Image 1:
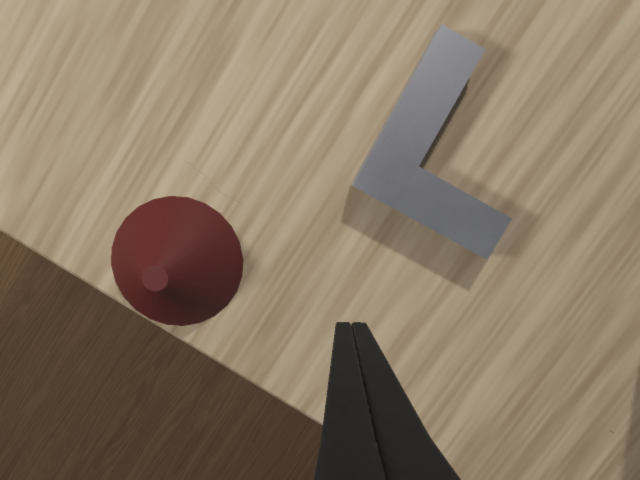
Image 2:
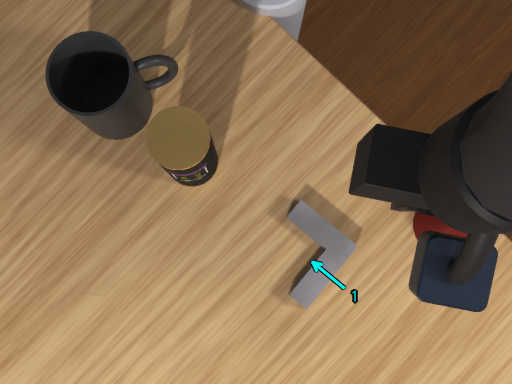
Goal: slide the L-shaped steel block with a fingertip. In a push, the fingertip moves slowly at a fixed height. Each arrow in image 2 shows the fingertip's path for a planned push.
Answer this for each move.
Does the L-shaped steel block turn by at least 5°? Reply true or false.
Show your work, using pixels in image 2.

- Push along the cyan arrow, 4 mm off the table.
Center of mass: [318, 252]
Path: [343, 287] to [312, 262]
Looking along the push, its line passes 11 mm left of the center of mass.
Pushing on the left turns it clockwise.
Answer: true
